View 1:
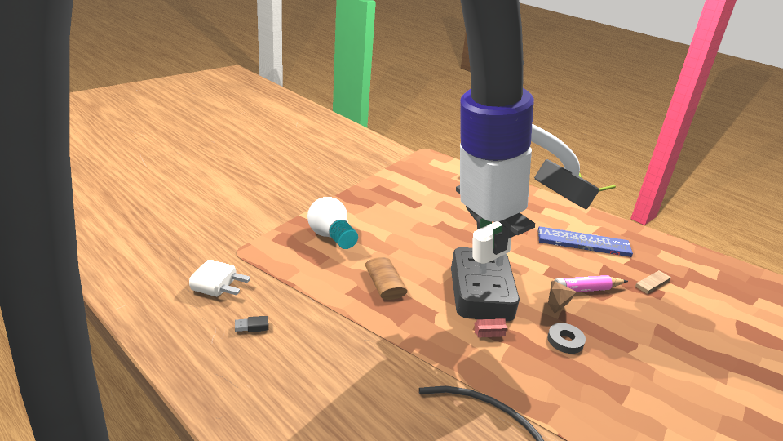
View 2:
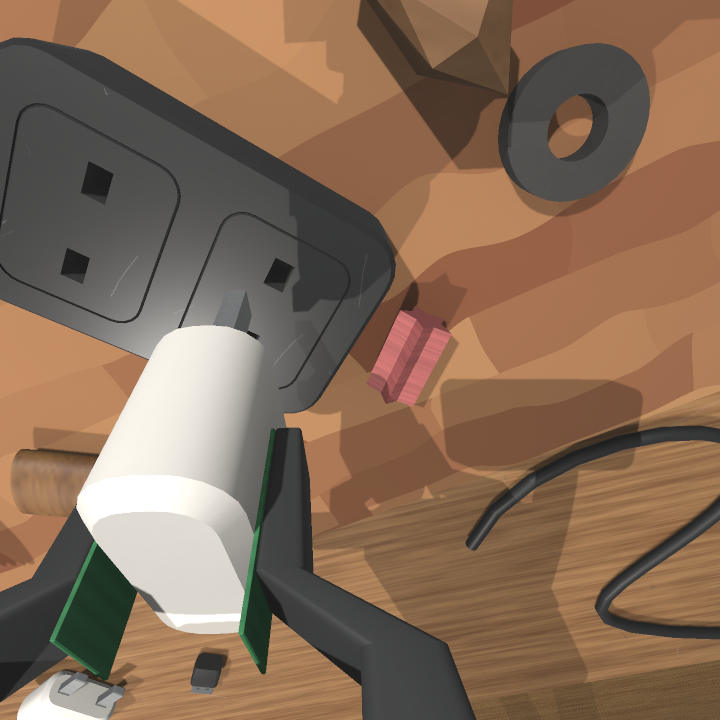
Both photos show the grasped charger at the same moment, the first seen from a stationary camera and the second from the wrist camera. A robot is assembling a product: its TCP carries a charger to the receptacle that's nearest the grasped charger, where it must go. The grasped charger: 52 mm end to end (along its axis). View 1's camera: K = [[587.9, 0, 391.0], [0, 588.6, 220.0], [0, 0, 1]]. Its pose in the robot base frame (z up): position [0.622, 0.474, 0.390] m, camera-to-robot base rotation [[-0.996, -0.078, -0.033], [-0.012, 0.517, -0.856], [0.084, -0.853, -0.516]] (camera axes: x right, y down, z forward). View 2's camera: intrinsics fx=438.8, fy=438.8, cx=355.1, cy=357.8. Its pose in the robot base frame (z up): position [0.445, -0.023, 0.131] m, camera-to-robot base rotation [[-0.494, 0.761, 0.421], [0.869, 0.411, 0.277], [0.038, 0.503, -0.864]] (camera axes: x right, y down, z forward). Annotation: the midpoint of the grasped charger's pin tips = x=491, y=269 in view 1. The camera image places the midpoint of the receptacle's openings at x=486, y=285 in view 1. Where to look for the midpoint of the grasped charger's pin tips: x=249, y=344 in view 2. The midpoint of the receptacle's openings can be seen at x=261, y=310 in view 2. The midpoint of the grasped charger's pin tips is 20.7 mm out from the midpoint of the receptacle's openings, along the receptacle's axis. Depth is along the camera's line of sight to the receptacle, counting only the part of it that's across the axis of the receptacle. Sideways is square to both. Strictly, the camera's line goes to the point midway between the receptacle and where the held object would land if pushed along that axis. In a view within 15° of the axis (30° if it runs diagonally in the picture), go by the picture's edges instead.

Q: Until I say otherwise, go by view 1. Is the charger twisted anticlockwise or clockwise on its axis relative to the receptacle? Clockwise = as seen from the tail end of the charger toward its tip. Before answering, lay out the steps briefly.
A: Across its tip, its midline runs from x=480, y=274 to x=501, y=264
Matched to the receptacle, that would run from x=477, y=269 to x=505, y=268
So it's rolled about 32° anticlockwise
Answer: Anticlockwise
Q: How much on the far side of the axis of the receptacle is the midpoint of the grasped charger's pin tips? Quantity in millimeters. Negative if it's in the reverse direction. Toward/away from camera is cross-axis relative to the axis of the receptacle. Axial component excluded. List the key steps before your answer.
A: View 1: tip at x=491, y=269, receptacle at x=486, y=285
View 2: tip at x=249, y=344, receptacle at x=261, y=310
Let g be the gap along the axis, d the offset away from view 1's camera, and s the offset to the right in view 1
s ≈ 1.1 mm
In view 1 it looks 17.0 mm out along the axis: 0.81 g + 0.58 d = 17.0
In view 2 it looks 0.0 mm across the axis (right is positive): -0.94 d + 0.35 s = 0.0
Solving: g = 20.7 mm, d = 0.4 mm
Answer: 0.4
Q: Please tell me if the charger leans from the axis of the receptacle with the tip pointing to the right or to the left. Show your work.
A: Tip at x=491, y=269
50 mm back along its center line: x=492, y=229
If it were straight, that would be at x=499, y=227
The difference has a component of 6.9 px to the left
At about 1.04 px/mm, that's 6.9 / 1.04 = 6.6 mm
Its tail end leans asin(6.6 / 50) = 8° that way, so its tip points to the right
Answer: Right
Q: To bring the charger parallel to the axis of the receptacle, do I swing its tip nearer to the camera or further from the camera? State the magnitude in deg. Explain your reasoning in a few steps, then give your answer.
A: If it were straight, the charger would be seen about 56° from end-on
It's seen about 50° from end-on
Its tail end leans 56 - 50 = 6° nearer to the camera, so its tip points further from the camera
Answer: Nearer, 6°
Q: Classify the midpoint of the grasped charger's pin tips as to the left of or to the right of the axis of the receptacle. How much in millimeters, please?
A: Right, 1.1 mm
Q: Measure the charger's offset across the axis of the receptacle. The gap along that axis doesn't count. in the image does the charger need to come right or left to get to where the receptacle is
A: left
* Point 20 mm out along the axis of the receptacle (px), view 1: x=489, y=269
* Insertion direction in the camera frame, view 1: [-0.08, 0.85, 0.52]
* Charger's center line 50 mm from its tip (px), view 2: x=190, y=572
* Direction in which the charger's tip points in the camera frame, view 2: [-0.02, -0.64, 0.77]
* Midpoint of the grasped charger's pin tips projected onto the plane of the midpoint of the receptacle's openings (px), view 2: x=263, y=306
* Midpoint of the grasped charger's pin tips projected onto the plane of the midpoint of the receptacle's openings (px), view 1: x=487, y=285
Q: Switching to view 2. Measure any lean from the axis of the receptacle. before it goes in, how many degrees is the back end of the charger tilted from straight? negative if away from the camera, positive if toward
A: -9°
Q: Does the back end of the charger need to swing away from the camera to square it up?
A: No
